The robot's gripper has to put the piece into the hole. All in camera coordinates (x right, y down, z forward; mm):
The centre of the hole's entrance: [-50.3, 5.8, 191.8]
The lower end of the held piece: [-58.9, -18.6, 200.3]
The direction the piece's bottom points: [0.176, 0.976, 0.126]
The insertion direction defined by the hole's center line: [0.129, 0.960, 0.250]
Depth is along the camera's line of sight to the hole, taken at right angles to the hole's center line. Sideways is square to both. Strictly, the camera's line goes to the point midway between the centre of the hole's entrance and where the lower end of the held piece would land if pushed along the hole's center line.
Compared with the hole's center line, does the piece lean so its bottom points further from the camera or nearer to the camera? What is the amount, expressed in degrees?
Nearer, 8°
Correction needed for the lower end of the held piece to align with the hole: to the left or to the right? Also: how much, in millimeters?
Right, 1 mm
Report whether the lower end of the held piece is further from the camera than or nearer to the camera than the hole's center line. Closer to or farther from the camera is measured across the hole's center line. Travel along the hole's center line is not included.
Further
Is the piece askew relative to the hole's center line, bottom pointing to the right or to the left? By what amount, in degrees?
Right, 1°
